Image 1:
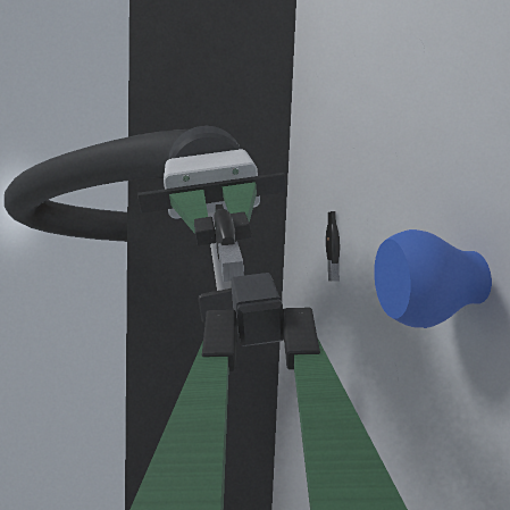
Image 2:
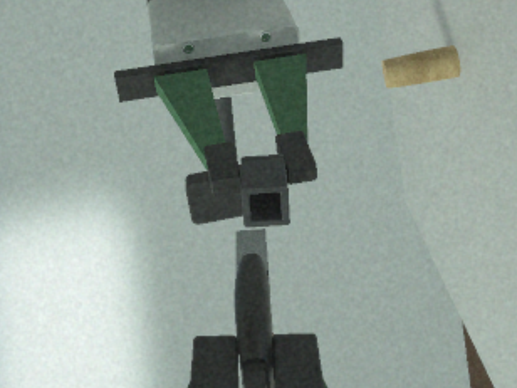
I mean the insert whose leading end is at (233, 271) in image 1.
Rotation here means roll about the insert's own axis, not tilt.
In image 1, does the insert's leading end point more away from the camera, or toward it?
toward
